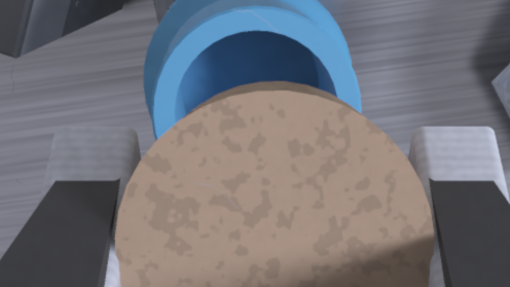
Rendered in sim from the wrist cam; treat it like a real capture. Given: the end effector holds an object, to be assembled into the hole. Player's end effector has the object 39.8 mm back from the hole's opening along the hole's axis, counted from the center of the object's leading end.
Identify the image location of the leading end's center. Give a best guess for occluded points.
(274, 178)
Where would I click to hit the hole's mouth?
(257, 113)
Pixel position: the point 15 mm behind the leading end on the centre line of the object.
(274, 212)
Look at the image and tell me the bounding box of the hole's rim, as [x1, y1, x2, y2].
[175, 30, 338, 192]
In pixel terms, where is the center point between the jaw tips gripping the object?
(274, 156)
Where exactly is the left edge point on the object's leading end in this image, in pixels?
(179, 179)
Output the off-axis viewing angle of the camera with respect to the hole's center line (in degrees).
10.5
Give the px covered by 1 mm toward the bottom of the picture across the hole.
6.7
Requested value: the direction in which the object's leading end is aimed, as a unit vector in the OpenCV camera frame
[0.00, -0.22, 0.98]
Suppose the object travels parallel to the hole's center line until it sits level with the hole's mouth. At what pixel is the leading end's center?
(257, 113)
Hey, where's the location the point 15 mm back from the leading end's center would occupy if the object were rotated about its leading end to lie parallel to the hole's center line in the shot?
(285, 219)
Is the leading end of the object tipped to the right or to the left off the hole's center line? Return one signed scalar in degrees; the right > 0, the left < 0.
3.7
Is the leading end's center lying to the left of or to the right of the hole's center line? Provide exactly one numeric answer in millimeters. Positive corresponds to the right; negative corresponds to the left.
0.0
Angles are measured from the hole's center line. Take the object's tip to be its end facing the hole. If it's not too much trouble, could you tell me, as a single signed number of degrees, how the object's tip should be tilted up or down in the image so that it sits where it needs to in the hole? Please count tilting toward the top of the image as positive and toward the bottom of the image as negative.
+2.3°
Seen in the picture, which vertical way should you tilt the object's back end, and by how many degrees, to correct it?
Down, 2.3°
